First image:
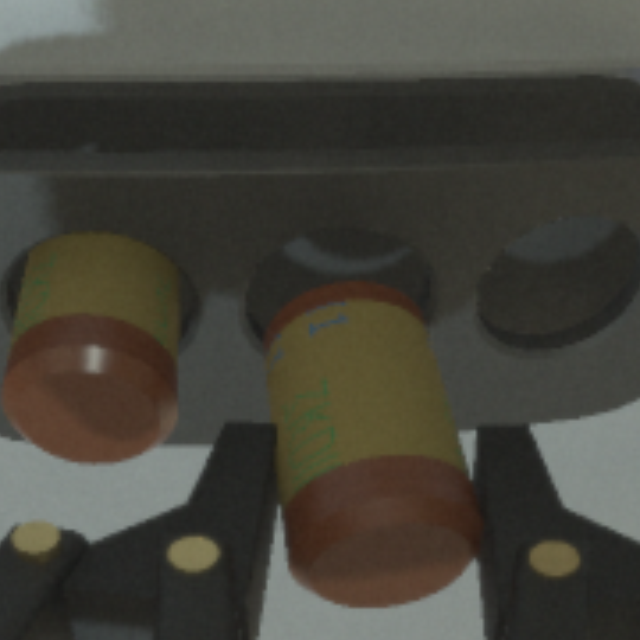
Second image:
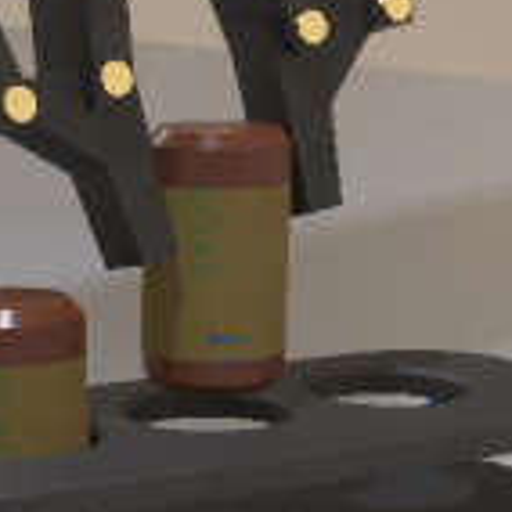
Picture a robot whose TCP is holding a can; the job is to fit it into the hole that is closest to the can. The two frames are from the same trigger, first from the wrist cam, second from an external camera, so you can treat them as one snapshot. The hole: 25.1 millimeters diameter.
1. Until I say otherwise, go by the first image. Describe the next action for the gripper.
It's lined up and straight, so guide it straight in.
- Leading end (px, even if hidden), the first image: (343, 331)
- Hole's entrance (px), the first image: (339, 306)
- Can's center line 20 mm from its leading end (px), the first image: (366, 447)
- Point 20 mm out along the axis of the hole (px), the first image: (360, 417)
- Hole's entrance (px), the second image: (208, 408)
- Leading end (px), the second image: (212, 383)
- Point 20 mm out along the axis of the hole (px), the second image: (210, 273)
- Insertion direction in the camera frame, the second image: [0.01, 0.94, 0.34]
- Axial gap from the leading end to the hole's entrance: 4 mm
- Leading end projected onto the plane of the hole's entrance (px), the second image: (212, 409)
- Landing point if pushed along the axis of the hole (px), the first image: (339, 311)

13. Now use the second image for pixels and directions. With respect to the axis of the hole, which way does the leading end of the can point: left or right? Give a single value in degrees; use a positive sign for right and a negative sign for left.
0
